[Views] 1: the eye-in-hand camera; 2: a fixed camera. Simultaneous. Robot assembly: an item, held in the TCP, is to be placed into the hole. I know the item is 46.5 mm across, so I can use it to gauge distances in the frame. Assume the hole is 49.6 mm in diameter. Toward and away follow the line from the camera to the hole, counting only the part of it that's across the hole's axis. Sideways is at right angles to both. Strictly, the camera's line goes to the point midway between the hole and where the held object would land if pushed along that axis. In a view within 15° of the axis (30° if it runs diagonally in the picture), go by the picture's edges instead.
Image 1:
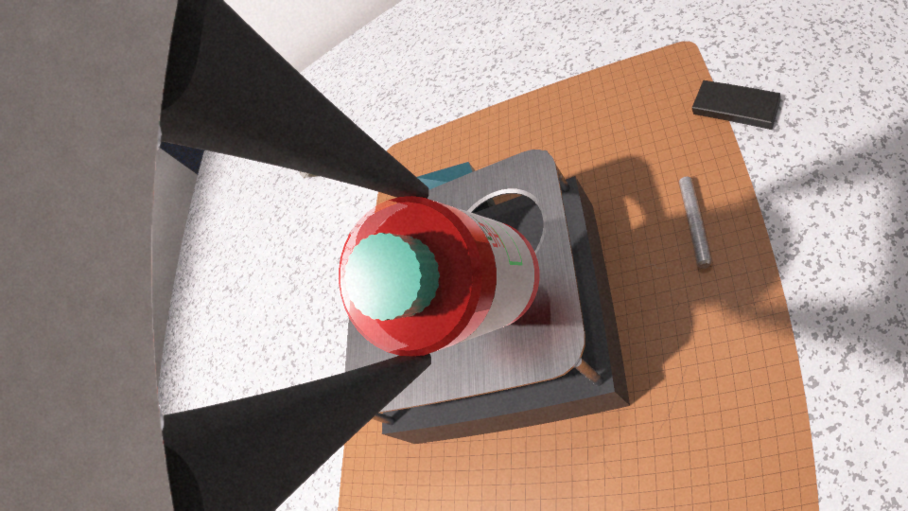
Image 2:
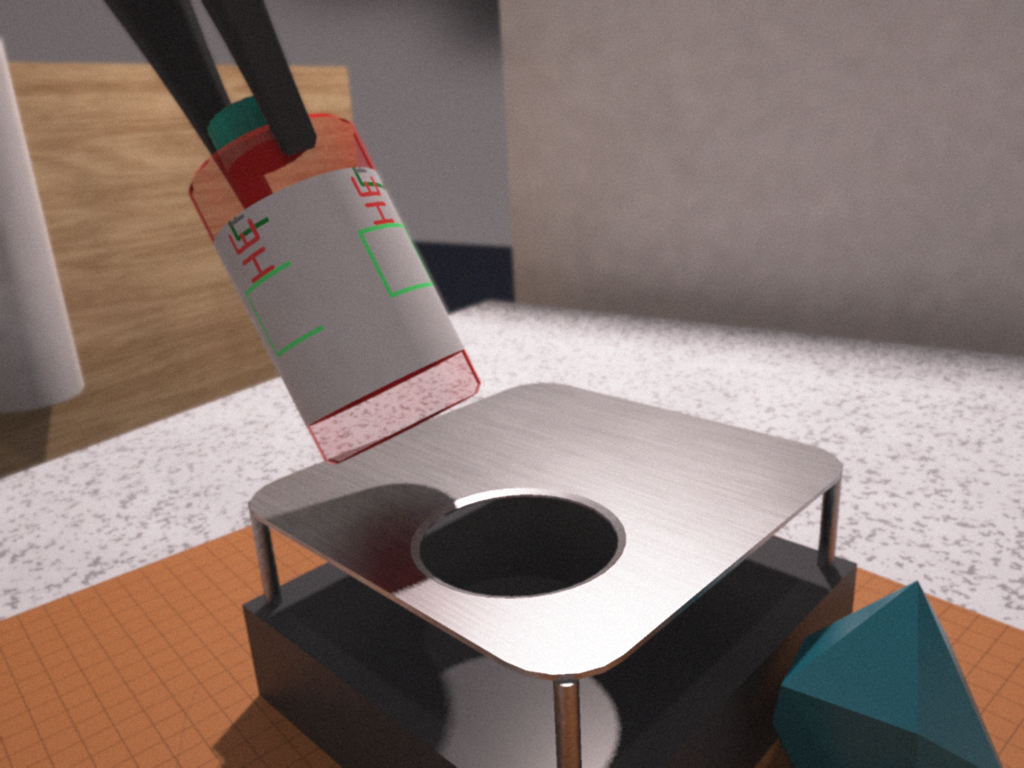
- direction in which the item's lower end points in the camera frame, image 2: [0.45, 0.89, 0.03]
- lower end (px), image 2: (407, 428)
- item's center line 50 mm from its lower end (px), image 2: (322, 260)
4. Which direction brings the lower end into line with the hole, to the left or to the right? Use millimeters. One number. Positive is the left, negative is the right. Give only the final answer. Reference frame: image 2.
-26.2
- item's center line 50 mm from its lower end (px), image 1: (442, 275)
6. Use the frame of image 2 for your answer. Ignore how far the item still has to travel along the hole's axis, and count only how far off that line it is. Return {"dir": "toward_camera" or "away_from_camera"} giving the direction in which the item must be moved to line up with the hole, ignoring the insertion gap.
{"dir": "toward_camera"}
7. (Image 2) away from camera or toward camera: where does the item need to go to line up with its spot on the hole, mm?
toward camera, 24.9 mm
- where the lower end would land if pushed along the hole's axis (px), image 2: (414, 500)
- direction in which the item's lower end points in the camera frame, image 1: [0.36, 0.03, 0.93]
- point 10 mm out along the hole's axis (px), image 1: (487, 223)
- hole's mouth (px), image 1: (497, 233)
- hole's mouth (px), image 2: (518, 536)
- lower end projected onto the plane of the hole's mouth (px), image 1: (509, 294)
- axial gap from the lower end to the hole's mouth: 21.6 mm
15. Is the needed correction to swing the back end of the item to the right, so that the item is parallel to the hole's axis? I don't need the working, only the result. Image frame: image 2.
yes
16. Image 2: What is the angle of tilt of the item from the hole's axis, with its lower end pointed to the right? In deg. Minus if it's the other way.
+22
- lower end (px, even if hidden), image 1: (487, 275)
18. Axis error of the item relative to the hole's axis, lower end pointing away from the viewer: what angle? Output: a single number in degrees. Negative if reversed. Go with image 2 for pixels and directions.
-19
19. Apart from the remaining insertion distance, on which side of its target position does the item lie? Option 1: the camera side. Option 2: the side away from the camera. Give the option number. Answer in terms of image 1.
1
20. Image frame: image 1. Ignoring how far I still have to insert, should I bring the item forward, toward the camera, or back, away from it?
I should bring it back.
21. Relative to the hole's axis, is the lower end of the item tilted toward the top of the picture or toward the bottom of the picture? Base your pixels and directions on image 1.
up
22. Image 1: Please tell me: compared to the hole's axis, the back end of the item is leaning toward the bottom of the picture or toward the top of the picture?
down
